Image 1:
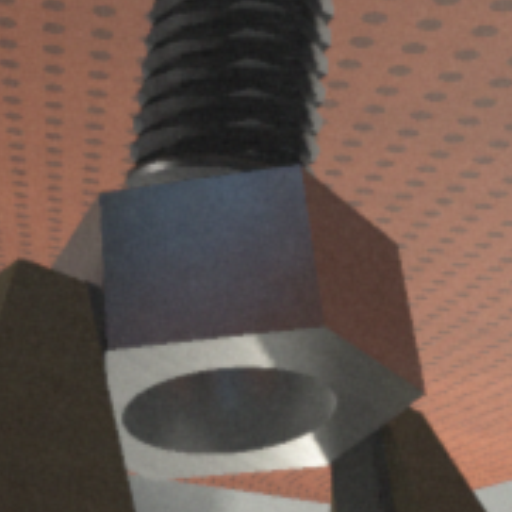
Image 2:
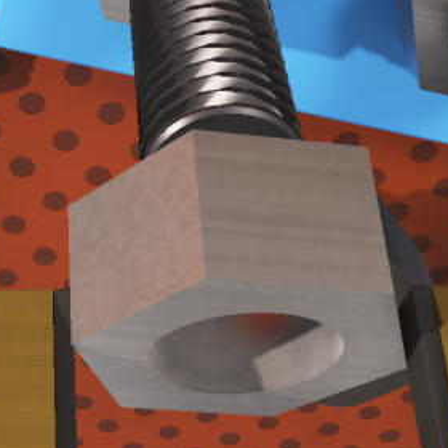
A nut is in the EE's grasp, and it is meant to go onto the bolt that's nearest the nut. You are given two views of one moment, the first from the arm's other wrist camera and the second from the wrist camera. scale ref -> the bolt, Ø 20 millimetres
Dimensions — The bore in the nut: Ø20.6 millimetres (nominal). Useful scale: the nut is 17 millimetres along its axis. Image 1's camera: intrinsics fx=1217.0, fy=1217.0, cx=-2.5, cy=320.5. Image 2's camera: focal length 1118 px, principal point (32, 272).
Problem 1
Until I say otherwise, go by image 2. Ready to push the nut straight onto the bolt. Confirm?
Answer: No. Swing the nut's rear end 2° right and 18° towards the camera, pivoting on its leading end. Then push it straight on.
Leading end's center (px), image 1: (211, 264)
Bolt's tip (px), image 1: (217, 198)
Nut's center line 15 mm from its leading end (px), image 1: (225, 395)
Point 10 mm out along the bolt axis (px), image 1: (206, 289)
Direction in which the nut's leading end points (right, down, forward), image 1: [0.00, -0.88, 0.48]
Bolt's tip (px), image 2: (224, 177)
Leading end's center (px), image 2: (228, 218)
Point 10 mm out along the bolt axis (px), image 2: (232, 233)
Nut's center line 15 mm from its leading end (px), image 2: (241, 339)
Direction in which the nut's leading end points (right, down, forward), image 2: [0.00, -0.88, 0.48]
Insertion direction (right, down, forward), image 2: [0.03, -0.68, 0.73]
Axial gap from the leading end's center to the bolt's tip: 7 mm
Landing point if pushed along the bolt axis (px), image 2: (222, 178)
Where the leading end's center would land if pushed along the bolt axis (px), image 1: (220, 198)
